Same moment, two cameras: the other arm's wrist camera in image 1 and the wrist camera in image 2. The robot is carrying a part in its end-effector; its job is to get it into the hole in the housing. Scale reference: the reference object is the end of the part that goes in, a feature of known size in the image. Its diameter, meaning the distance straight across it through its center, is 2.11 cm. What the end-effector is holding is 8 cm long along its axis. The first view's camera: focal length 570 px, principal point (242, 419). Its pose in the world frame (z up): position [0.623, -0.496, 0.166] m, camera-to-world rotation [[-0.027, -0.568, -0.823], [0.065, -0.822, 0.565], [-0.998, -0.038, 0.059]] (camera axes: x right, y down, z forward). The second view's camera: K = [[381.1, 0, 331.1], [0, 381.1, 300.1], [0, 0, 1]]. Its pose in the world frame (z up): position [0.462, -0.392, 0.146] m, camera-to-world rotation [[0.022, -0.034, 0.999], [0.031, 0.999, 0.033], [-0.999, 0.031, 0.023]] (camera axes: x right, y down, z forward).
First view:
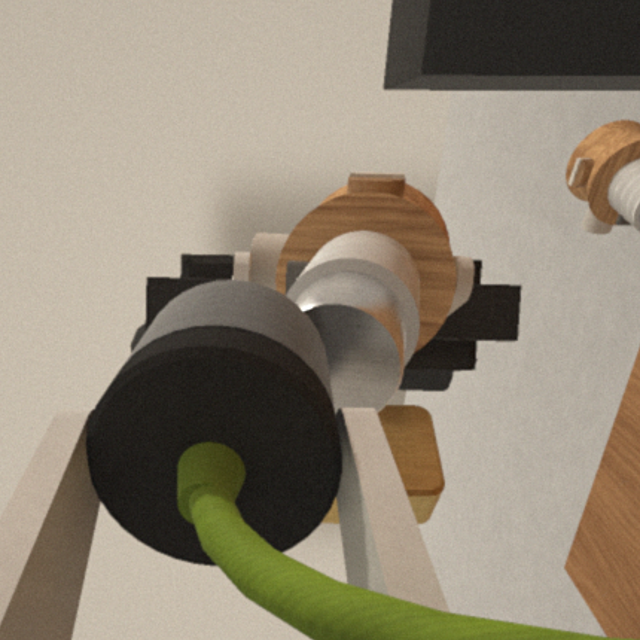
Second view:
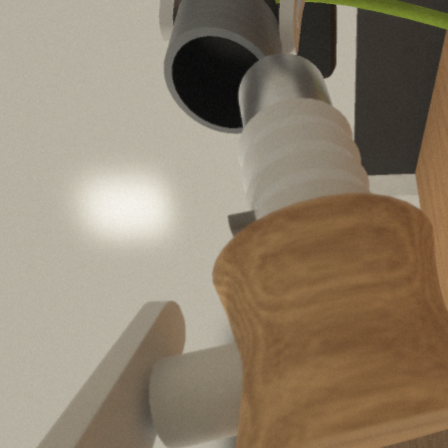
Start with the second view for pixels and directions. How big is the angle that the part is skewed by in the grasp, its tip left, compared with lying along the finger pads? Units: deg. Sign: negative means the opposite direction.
11
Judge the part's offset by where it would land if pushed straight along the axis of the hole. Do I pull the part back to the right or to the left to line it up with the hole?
left
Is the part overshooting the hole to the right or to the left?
right
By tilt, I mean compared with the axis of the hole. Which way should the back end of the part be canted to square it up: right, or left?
It should be canted left.
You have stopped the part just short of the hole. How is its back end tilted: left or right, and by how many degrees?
Right, 11°
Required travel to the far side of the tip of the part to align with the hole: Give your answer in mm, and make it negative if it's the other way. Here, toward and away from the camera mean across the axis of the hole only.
5.2
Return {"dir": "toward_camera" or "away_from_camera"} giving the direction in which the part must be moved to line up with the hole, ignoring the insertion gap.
{"dir": "away_from_camera"}
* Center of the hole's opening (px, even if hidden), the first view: (233, 373)
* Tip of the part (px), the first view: (333, 367)
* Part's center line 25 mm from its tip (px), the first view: (350, 318)
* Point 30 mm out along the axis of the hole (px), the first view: (246, 313)
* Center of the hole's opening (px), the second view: (223, 87)
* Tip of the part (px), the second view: (282, 95)
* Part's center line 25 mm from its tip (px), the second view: (302, 172)
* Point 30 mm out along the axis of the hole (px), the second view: (208, 179)
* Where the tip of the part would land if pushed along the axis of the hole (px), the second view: (283, 82)
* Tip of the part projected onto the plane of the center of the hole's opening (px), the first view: (335, 380)
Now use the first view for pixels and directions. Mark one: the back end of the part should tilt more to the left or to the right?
left
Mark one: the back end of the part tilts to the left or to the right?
right
